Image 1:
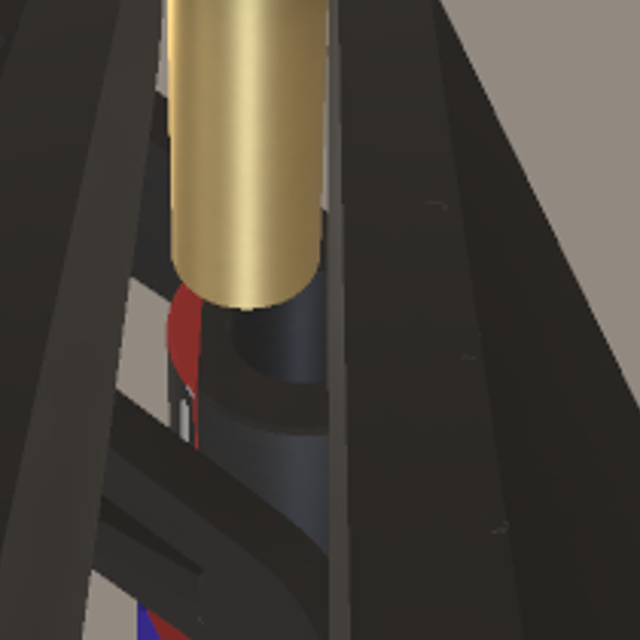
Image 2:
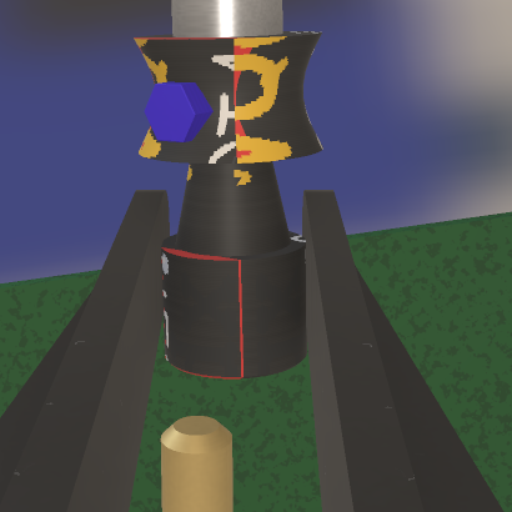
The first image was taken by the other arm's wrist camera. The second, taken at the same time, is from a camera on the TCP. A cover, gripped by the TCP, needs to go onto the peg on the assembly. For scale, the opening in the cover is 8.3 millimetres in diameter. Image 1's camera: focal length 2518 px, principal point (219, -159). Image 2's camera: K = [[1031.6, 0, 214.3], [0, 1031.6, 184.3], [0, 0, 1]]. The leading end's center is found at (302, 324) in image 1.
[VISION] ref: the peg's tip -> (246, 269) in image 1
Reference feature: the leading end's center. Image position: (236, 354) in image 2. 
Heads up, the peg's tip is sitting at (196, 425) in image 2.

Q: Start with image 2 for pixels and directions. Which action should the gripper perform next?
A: Shift the cover 0.4 cm to the left and 0.1 cm toward the viewer. Then push it straight on.
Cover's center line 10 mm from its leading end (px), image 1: (300, 443)
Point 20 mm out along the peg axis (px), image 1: (244, 504)
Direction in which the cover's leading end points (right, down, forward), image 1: [-0.01, -0.80, -0.60]
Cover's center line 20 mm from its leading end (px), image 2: (231, 167)
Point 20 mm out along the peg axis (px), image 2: (194, 244)
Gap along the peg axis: 0.8 cm
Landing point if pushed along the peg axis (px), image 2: (236, 422)
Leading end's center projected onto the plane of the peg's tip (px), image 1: (305, 228)

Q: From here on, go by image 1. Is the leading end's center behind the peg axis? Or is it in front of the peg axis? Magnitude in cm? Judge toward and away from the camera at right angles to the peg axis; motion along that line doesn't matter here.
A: 0.3 cm behind

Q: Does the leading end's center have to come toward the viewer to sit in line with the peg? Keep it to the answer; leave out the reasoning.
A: Yes
